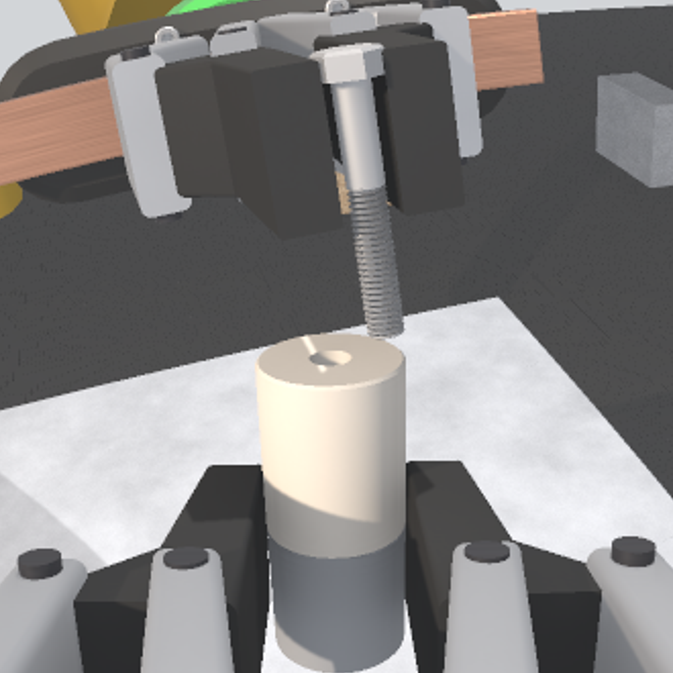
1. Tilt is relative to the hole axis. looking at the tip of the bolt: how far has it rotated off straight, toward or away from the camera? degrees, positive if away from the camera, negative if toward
+2°

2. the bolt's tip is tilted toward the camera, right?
no

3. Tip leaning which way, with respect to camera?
Away from the camera.

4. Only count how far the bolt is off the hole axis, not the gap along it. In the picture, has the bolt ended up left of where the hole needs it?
No

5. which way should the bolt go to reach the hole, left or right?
left

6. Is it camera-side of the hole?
No.

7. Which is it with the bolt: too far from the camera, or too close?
Too far from the camera, 2.2 mm.

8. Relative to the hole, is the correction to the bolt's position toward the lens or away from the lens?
Toward the lens

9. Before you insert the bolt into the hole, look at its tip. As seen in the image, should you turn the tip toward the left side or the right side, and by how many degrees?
The left side, 7 degrees
